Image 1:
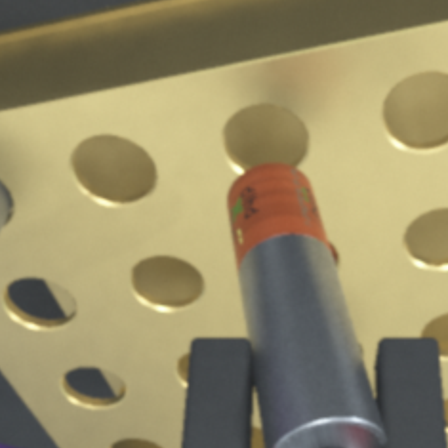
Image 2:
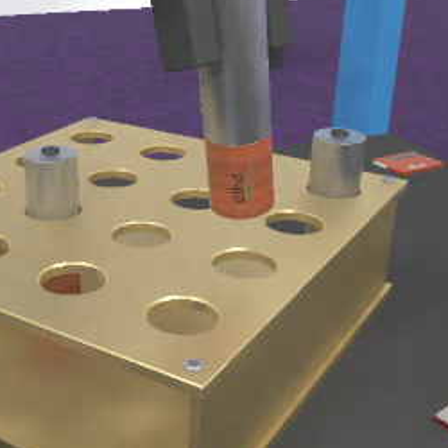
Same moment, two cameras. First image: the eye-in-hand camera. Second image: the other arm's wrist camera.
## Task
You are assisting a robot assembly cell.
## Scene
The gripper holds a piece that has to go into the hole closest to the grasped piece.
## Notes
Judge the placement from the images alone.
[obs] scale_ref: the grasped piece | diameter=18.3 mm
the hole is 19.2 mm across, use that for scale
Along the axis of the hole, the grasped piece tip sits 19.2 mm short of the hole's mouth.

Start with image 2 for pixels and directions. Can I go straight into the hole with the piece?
Not yet. Tilt the piece's back end 6° right and 8° farther from the camera, pivoting on its leading end. Shift the piece 1.9 mm right and 0.8 mm farther from the camera. Then guide it straight in.
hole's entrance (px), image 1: [265, 144]
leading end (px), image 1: [270, 198]
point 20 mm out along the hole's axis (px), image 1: [261, 196]
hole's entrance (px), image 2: [244, 262]
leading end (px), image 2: [242, 204]
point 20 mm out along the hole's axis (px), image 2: [248, 201]
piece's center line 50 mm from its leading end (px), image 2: [231, 36]
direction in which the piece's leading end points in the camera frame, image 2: [0.14, 0.86, 0.49]
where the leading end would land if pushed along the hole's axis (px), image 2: [238, 263]
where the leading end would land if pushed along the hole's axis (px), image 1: [273, 147]
